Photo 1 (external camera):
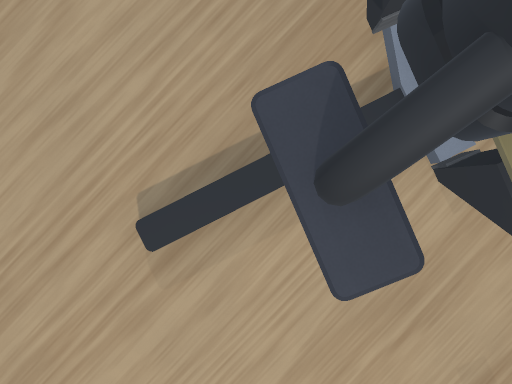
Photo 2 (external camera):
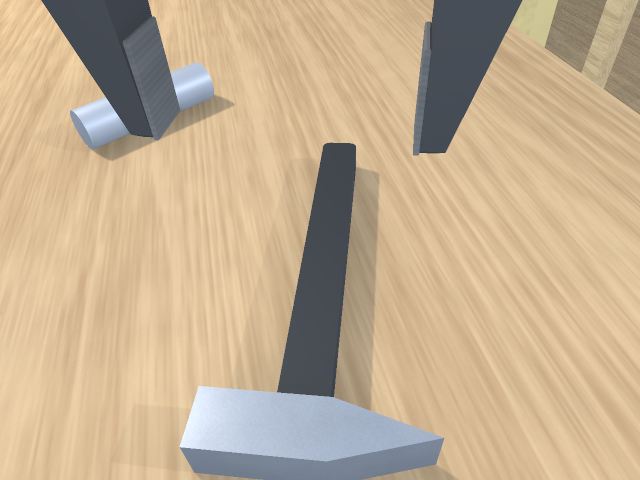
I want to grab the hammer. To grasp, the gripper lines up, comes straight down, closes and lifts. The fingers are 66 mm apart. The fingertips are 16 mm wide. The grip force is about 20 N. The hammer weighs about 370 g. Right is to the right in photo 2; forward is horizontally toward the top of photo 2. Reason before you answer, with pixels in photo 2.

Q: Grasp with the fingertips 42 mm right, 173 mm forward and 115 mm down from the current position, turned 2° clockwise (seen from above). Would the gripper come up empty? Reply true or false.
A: Open fingertips: (328, 136) and (424, 143)
Their height above the table: 11 mm
Way in: clear.
Between the pads: nothing. They close 9 mm to the side of it.
Answer: true
